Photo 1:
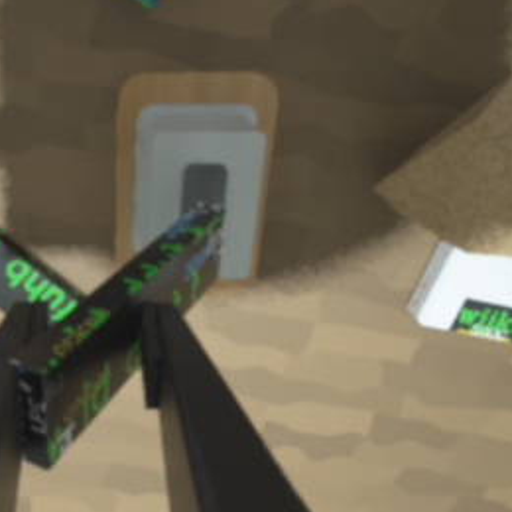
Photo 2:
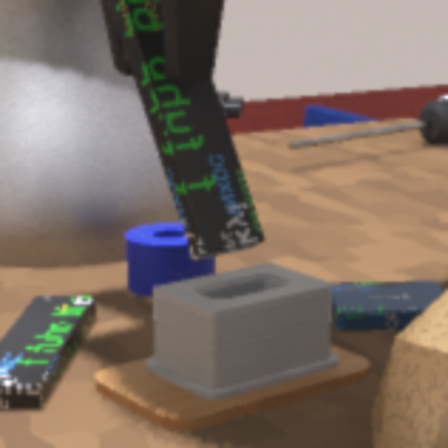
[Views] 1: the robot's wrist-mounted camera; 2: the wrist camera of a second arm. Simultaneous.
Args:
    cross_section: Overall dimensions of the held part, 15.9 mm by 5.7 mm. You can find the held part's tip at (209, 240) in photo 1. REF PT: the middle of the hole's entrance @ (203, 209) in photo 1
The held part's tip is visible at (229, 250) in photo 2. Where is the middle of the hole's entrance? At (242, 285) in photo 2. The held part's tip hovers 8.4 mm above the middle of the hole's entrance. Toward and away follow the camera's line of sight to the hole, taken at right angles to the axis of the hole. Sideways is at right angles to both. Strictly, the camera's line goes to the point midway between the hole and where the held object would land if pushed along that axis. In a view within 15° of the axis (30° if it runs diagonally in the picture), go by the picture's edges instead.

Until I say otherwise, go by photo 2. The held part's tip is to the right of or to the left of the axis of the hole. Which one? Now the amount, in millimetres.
Left, 2.8 mm

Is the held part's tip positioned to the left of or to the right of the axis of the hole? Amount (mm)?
Left, 2.8 mm

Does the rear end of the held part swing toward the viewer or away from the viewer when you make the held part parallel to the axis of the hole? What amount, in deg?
Toward, 24°

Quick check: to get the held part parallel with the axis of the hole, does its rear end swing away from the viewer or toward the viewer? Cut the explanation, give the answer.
Toward

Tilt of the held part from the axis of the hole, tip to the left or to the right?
Right

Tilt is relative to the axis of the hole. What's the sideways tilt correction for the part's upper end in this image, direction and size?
Right, 18°

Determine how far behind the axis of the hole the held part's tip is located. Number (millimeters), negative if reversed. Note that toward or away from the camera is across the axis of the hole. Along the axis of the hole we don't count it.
-2.2
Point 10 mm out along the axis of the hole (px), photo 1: (211, 227)
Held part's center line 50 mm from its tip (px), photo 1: (84, 362)
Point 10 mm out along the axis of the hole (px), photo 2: (242, 240)
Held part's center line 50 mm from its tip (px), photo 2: (156, 25)
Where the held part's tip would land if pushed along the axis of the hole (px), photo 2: (229, 288)
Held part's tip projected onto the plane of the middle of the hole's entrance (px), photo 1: (202, 225)
